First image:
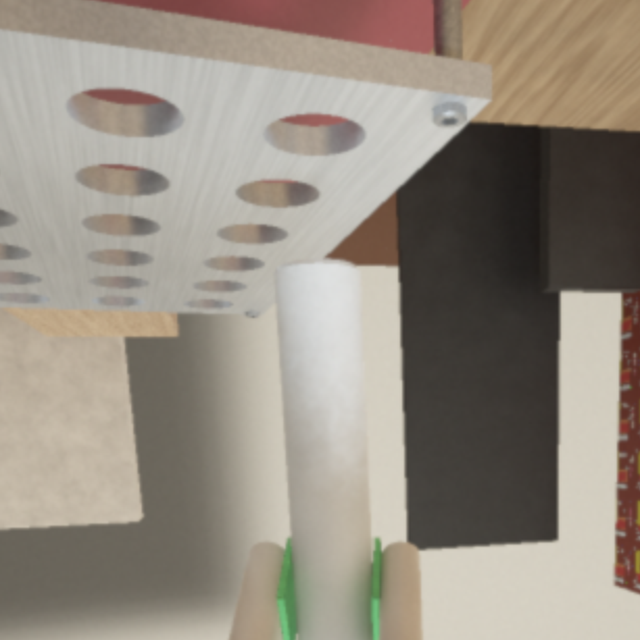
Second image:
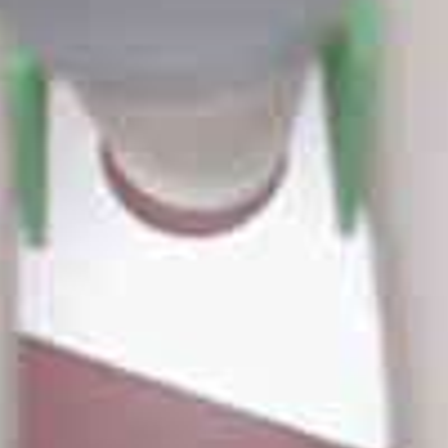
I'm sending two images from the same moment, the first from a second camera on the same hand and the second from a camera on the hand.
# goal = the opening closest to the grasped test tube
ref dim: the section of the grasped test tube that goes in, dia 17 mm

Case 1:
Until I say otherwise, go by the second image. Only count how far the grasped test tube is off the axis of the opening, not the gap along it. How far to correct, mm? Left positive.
1.0 mm
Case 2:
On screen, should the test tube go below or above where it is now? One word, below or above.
below
